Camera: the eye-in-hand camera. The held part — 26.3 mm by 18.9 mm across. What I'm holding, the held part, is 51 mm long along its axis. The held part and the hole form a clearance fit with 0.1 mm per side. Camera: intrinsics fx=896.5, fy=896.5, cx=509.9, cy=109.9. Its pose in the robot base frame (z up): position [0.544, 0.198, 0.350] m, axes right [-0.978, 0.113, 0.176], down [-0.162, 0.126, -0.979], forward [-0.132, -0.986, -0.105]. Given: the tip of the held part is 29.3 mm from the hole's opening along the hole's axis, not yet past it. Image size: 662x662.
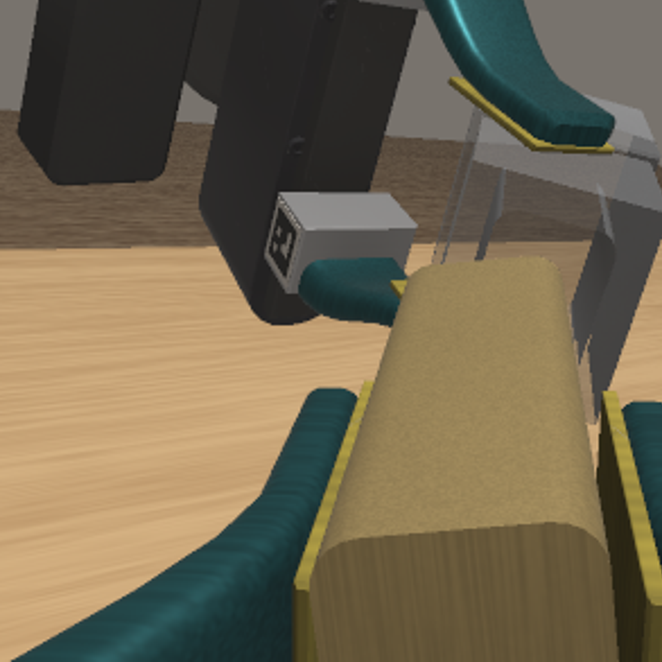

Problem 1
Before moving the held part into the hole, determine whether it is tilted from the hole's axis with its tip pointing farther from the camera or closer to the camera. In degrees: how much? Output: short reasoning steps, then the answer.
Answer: Tip at [491, 364]
30 mm back along its center line: [484, 514]
If it were straight, that would be at [475, 548]
The difference has a component of 31.9 px closer to the camera
At about 9.5 px/mm, that's 31.9 / 9.5 = 3.4 mm
Its rear end leans asin(3.4 / 30) = 7° that way, so its tip points farther from the camera
Answer: 7° farther

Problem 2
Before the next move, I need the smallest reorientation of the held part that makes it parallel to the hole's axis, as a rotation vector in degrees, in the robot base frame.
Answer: [-7, 1, 0]

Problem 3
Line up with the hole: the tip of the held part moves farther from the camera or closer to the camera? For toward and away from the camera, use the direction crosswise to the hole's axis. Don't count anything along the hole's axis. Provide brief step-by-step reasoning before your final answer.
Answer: Tip at [491, 364], hole at [537, 298]
Gap along the axis ≈ 29.3 mm
Pushed straight in, it lands at [500, 260]
Its miss has a component of 36.4 px closer to the camera
Scale that way ≈ 5.96 px/mm
Offset = 36.4 / 5.96 = 6.1 mm
Answer: farther

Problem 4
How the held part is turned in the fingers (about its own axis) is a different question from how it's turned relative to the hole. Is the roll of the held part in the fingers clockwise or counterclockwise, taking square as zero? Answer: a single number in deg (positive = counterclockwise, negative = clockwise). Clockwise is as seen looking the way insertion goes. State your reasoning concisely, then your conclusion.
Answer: Across its tip, its midline runs from [413, 371] to [569, 357]
Square in the fingers, that would run from [412, 361] to [569, 368]
So it's rolled about 8° counterclockwise
Answer: 8

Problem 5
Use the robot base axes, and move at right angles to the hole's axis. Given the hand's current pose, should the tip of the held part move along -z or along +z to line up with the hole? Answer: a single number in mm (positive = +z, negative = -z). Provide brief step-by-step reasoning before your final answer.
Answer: Move right ≈ 5.8 mm, along [-0.98, 0.13, 0.14]
Move farther from the camera ≈ 6.1 mm, along [-0.16, -0.15, -0.98]
z: 5.8 × 0.14 + 6.1 × -0.98 = -5.2 mm
Answer: -5.2

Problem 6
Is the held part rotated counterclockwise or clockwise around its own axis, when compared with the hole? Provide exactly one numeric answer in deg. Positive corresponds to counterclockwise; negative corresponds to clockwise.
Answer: 21

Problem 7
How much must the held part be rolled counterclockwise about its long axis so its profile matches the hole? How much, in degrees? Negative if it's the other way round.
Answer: -21

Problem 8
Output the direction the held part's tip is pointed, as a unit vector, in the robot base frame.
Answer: [-0.10, -0.99, 0.05]

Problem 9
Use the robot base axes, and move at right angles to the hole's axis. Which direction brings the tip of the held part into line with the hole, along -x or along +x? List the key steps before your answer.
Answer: Move right ≈ 5.8 mm, along [-0.98, 0.13, 0.14]
Move farther from the camera ≈ 6.1 mm, along [-0.16, -0.15, -0.98]
x: 5.8 × -0.98 + 6.1 × -0.16 = -6.7 mm
Answer: -x
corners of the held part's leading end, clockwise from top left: [401, 267], [560, 253], [578, 458], [424, 471]
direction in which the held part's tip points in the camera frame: [0.00, -0.16, 0.99]
